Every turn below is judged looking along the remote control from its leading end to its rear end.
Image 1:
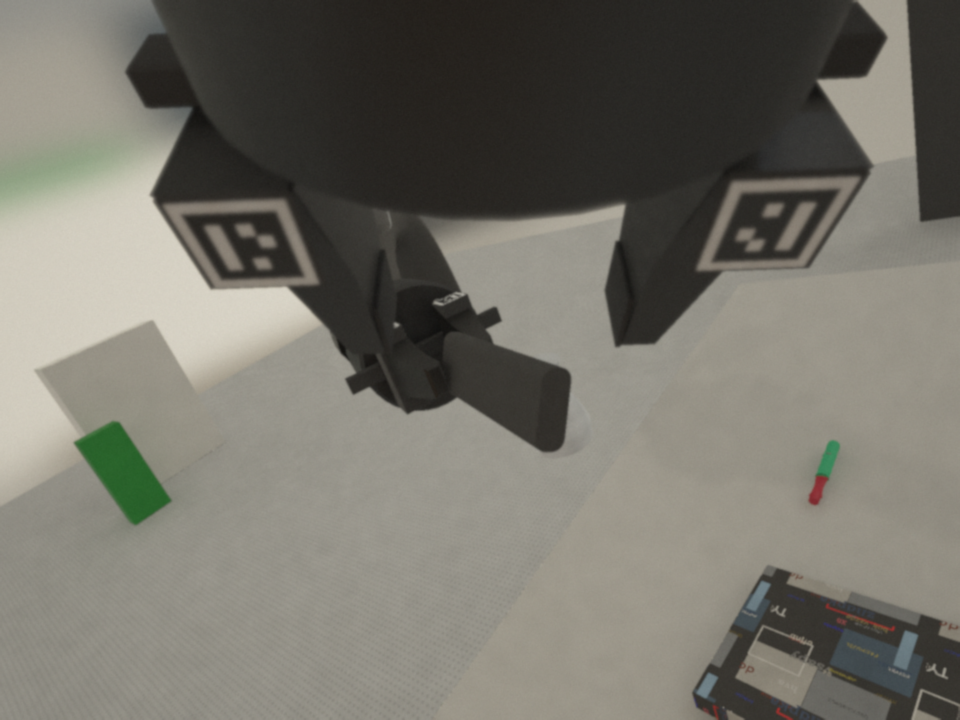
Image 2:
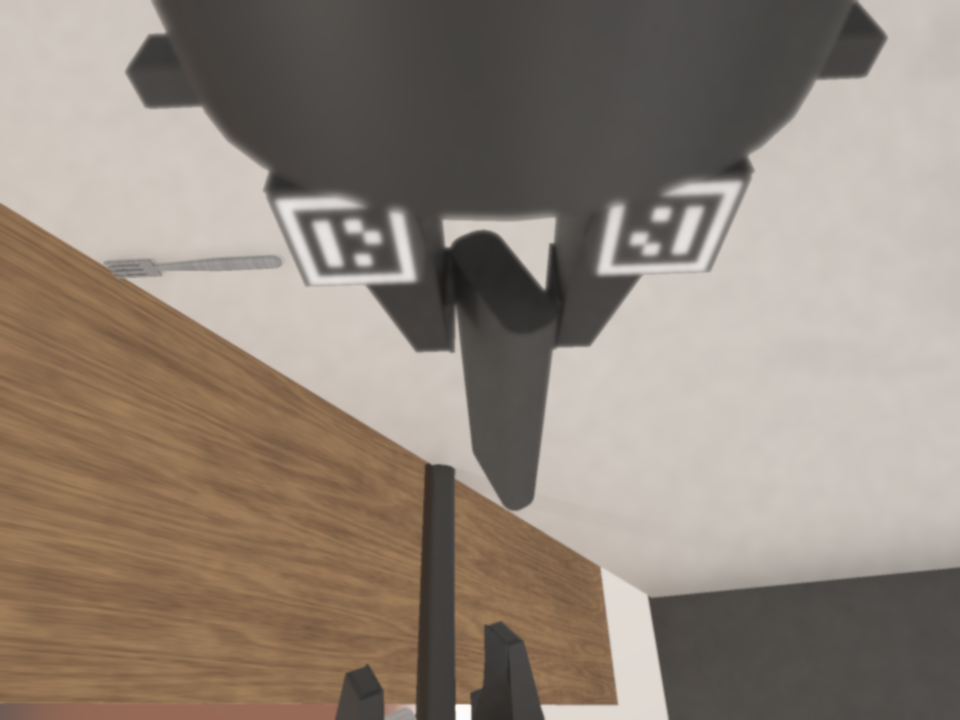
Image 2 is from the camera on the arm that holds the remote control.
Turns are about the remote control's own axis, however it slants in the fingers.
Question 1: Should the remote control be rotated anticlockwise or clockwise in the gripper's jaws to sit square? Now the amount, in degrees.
anticlockwise, 27°
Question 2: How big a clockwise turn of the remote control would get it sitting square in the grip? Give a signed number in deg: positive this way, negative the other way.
-27
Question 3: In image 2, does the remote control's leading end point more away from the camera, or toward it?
away
